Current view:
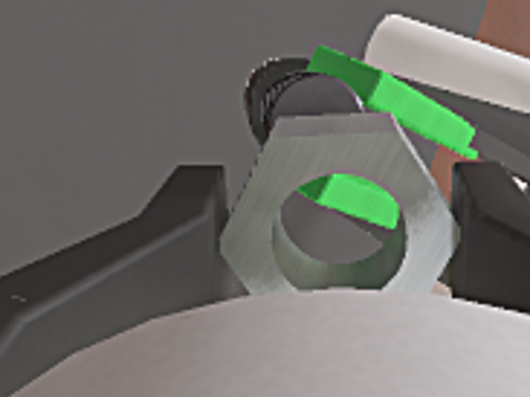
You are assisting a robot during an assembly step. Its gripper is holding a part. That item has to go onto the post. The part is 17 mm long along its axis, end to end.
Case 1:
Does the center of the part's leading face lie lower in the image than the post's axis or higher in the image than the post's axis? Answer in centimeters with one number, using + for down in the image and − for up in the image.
1.2

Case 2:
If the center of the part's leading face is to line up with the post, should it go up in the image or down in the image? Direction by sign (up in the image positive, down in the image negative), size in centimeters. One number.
1.2

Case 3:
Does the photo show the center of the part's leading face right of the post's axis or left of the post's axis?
Right

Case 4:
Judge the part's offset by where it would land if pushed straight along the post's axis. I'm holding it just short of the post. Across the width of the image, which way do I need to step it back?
To the left.

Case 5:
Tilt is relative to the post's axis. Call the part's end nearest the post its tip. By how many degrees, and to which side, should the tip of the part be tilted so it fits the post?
7° to the left

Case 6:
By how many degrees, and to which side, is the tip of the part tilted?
7° to the right

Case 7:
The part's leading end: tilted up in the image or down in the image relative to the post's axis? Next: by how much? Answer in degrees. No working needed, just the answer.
Up, 6°

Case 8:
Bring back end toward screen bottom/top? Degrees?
Toward screen top, 6°

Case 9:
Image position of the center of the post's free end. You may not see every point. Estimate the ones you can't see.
(317, 124)

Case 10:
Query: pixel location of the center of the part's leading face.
(339, 207)

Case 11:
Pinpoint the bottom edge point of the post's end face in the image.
(317, 169)

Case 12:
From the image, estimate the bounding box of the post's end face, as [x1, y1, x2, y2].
[271, 77, 363, 169]

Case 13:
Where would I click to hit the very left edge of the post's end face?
(271, 124)

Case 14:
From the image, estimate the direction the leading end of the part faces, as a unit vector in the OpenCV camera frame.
[0.00, -0.27, 0.96]

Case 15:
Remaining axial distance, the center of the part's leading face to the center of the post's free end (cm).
Can't tell exactly when looking along the axis: about 2 to 3.6 cm. A side view would settle it.

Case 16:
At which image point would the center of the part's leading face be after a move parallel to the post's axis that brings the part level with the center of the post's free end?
(323, 186)

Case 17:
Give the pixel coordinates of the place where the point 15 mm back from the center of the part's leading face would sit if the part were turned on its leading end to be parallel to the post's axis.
(352, 226)

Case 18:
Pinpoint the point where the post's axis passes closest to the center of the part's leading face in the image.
(332, 135)

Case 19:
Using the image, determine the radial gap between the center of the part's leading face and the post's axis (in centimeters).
1.2 cm
